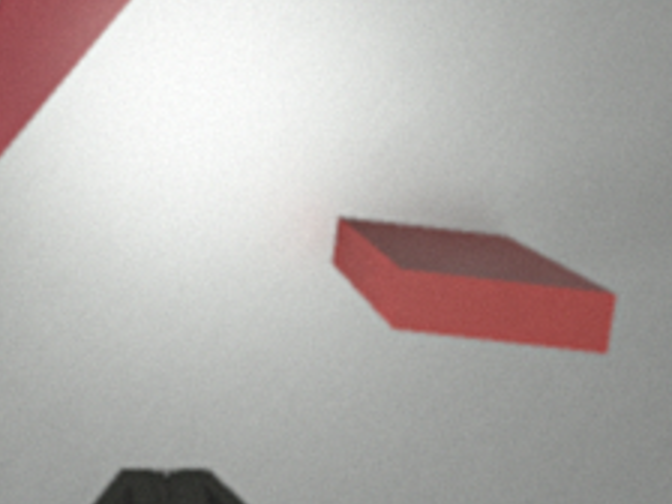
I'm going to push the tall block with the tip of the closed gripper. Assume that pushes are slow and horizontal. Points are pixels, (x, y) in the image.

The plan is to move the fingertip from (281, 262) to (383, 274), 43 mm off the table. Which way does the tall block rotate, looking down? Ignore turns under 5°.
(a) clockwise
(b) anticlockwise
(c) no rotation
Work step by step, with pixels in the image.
In the image, it goes mostly right.
The center of mass is at (456, 277). Projected to the push's height, it's at (466, 284).
The push's line passes through the center of mass.
Pushing right, through the center of mass, slides it with almost no turn.
Answer: c
